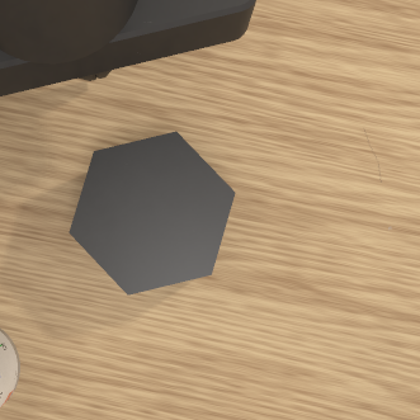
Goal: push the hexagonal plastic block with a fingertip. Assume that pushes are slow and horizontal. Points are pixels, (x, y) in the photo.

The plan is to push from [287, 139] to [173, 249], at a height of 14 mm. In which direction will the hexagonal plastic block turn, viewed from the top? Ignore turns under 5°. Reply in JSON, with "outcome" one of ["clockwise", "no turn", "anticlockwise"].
{"outcome": "clockwise"}
